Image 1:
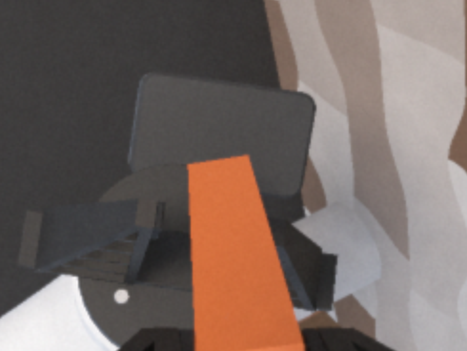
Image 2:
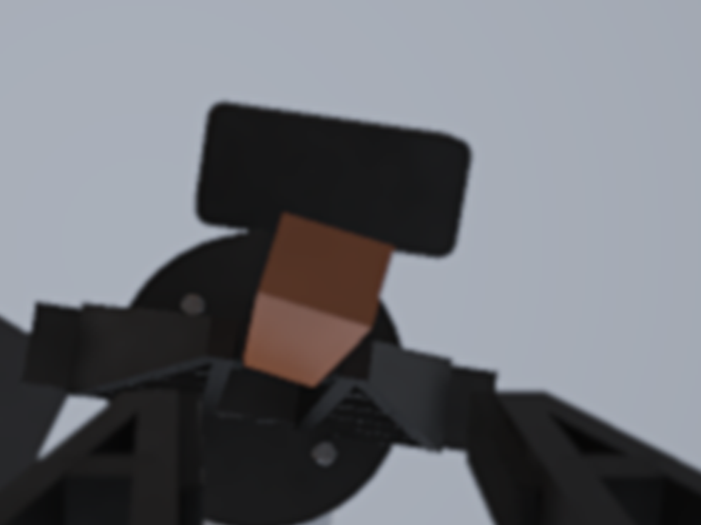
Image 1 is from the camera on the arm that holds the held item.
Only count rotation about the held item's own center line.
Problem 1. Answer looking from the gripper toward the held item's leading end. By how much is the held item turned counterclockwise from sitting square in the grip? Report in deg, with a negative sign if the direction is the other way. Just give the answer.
9
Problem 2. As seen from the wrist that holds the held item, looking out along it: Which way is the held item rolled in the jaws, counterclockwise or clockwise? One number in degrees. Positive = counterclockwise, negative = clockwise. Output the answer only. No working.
9
